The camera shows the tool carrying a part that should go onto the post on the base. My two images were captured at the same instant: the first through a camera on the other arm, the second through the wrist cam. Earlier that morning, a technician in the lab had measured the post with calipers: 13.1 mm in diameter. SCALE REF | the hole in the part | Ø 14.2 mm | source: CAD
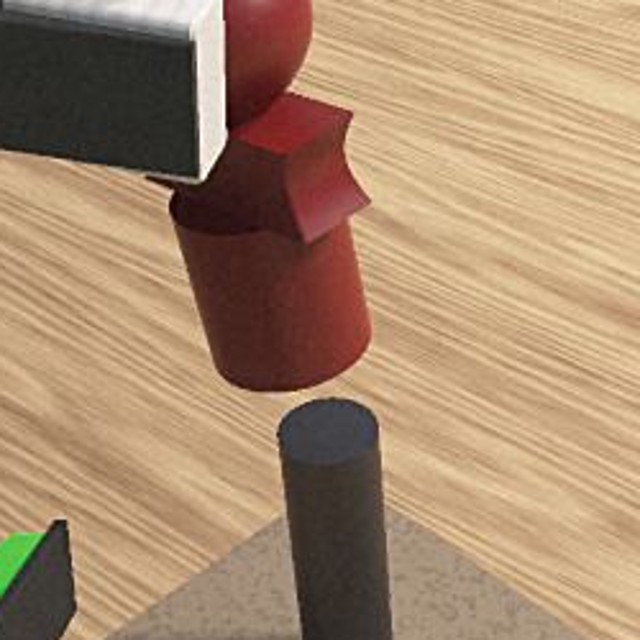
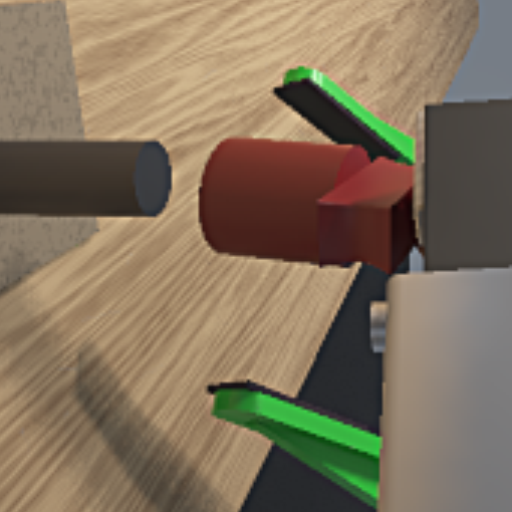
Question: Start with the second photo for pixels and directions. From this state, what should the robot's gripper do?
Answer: Swing the part's tail end 4.6° up in the image and 5.9° farther from the camera, pivoting on its leading end. Move the part 2.8 mm up in the image and 1.7 mm farther from the camera. Then push it straight on.
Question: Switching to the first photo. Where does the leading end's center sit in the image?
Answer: (293, 345)
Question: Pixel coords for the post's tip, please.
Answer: (328, 430)
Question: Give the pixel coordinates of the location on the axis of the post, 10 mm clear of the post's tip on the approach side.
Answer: (322, 369)
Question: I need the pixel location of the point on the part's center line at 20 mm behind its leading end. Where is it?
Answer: (257, 204)
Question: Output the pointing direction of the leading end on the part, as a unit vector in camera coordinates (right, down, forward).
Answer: [0.15, 0.80, 0.58]
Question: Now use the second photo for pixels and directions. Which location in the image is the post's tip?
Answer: (154, 178)
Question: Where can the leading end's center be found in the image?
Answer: (228, 195)
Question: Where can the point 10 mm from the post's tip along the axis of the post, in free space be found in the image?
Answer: (210, 178)
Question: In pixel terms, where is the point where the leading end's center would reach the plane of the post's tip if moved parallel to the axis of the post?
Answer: (149, 194)
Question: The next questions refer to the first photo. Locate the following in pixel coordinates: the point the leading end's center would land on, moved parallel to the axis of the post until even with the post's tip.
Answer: (302, 430)
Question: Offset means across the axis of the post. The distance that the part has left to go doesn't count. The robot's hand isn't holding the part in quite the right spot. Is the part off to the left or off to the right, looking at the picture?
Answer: It's off to the left.
